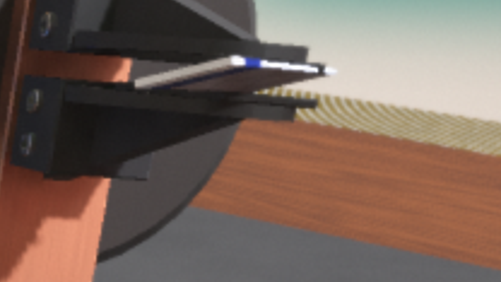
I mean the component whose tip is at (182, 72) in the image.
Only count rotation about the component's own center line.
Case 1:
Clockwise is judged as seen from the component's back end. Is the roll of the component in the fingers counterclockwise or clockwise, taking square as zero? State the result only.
clockwise
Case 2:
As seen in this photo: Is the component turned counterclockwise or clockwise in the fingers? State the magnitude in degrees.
counterclockwise, 18 deg
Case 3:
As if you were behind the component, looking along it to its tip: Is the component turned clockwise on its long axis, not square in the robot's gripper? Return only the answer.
yes
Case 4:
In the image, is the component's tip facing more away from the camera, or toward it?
toward
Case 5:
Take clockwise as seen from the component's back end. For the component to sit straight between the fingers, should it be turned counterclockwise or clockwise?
counterclockwise
